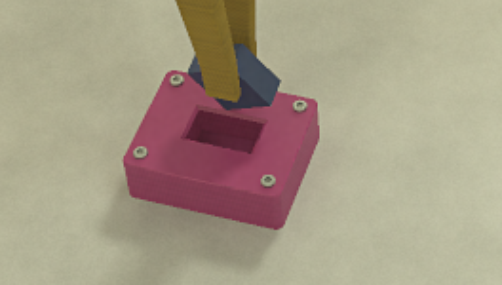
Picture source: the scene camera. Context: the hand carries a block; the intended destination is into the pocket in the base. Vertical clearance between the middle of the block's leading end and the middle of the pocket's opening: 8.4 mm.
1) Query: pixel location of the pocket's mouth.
(224, 129)

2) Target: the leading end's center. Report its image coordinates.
(254, 96)

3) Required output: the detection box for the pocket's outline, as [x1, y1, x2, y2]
[184, 107, 264, 151]

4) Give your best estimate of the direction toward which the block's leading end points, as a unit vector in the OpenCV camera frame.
[0.54, 0.61, 0.57]

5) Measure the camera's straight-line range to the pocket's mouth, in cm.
58.8 cm

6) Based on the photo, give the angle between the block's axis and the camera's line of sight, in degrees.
54°

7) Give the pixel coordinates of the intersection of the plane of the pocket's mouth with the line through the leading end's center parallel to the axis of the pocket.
(255, 111)

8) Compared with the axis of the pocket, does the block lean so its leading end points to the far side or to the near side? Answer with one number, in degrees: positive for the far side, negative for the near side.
-6

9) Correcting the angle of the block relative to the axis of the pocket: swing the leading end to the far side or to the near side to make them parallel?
far side

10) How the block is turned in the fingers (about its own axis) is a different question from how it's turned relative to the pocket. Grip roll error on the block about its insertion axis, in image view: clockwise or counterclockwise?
clockwise

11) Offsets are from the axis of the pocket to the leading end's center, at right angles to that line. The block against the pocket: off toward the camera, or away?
away

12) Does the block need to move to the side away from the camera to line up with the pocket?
No

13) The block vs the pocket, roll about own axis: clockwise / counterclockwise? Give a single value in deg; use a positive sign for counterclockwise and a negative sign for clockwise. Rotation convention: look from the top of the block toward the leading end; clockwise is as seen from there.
-5

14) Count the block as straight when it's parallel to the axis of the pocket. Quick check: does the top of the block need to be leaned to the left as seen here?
No.

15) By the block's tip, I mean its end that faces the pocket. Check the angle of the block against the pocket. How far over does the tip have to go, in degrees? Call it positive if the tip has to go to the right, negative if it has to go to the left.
-31°

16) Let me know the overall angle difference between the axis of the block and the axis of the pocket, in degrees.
32°
